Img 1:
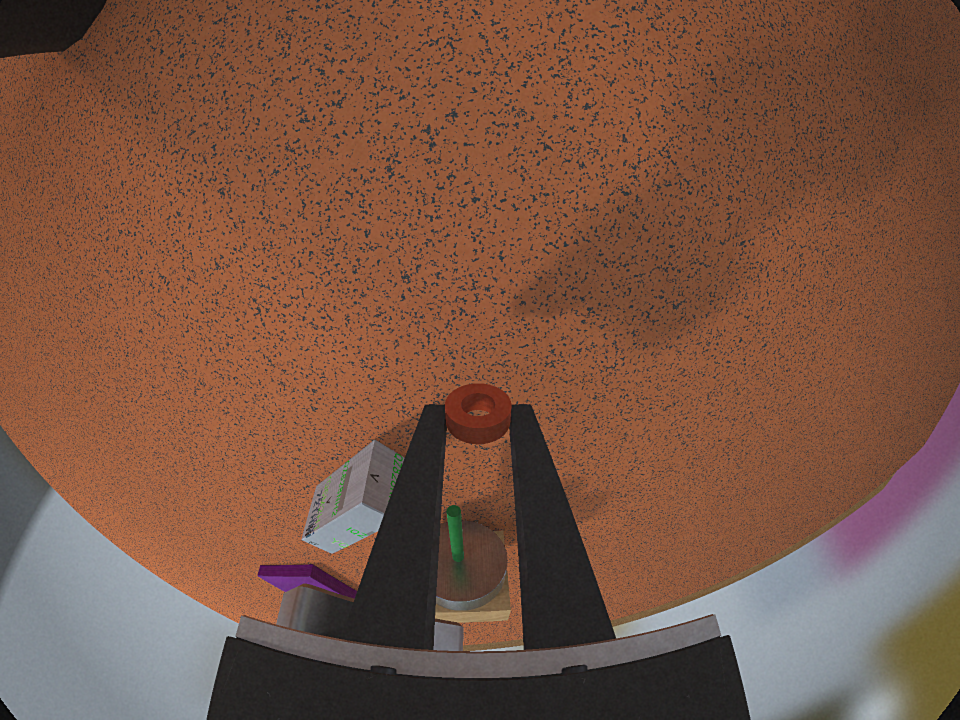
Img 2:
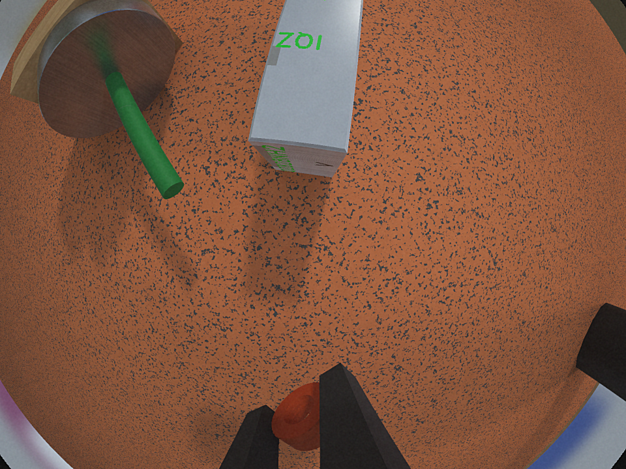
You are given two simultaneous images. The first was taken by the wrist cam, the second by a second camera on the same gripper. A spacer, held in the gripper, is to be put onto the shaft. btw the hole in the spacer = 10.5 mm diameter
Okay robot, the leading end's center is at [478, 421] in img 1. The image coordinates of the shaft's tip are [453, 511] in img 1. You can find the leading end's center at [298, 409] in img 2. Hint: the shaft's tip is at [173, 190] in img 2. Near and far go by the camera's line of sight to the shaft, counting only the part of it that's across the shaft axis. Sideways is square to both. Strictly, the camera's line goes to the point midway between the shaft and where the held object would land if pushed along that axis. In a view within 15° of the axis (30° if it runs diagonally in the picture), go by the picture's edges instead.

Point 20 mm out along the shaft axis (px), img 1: [451, 486]
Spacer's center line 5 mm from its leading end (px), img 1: [478, 409]
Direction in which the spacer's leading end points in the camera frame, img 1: [0.00, 0.83, 0.56]
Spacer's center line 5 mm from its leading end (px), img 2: [310, 418]
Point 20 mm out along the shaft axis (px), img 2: [217, 253]
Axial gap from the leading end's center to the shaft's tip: 65 mm
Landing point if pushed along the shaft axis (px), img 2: [134, 218]
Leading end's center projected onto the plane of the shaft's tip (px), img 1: [477, 522]

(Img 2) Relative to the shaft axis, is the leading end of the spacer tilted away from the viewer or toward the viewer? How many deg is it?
0°
